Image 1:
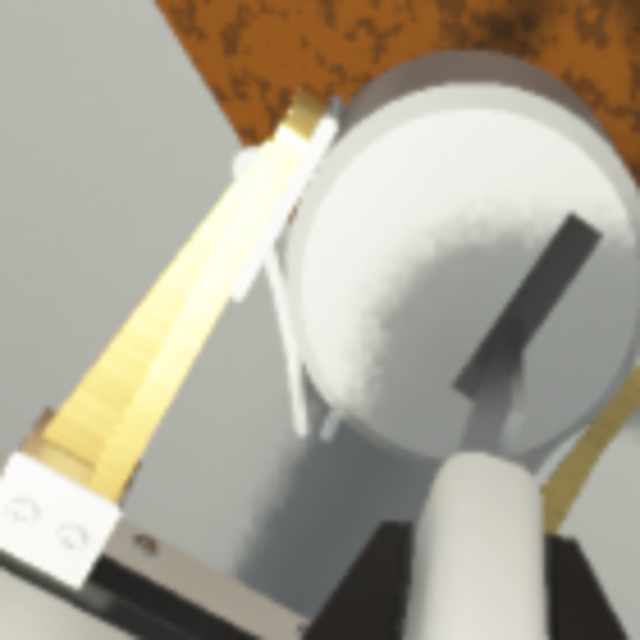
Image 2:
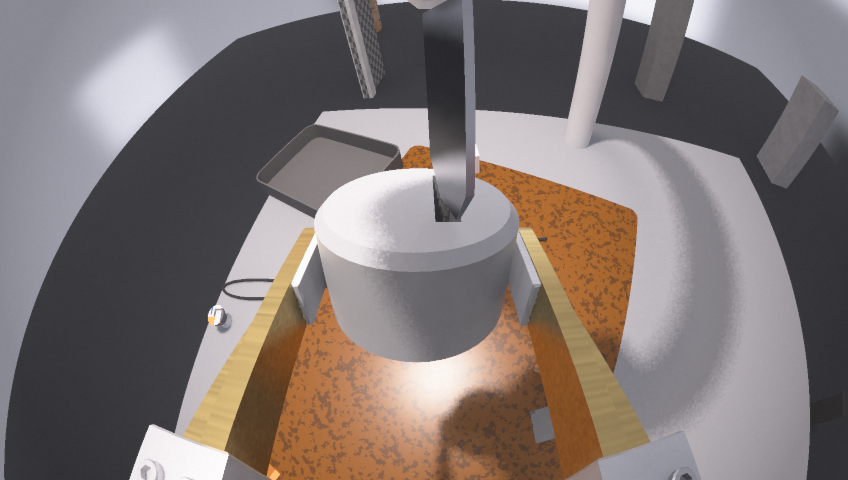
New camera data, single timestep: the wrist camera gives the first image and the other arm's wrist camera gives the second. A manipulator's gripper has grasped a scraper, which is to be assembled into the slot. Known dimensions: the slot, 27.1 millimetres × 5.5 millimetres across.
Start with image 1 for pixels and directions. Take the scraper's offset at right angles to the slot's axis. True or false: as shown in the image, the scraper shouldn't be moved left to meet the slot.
True
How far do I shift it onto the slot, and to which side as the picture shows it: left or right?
7 mm to the right
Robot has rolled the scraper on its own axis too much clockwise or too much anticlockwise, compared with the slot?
anticlockwise
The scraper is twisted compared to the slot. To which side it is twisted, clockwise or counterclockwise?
Counterclockwise
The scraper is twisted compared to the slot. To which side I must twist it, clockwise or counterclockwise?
Clockwise
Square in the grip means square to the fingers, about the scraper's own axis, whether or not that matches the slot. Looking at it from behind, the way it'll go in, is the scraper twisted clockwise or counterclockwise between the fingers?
clockwise
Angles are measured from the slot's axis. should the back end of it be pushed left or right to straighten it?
right
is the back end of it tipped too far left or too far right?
left
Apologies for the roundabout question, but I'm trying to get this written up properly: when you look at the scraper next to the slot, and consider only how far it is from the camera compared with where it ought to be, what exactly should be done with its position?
Move it closer to the camera
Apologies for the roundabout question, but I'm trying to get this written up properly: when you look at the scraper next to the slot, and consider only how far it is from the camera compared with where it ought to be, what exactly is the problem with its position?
It's too far from the camera
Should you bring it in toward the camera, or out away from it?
In toward the camera
